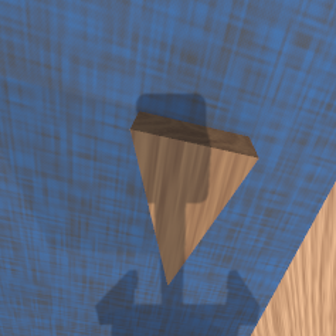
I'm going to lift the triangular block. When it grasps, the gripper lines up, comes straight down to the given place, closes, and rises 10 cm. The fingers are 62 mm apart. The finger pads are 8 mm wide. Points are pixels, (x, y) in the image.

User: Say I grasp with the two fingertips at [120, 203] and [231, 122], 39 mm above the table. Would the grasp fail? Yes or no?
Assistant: Yes
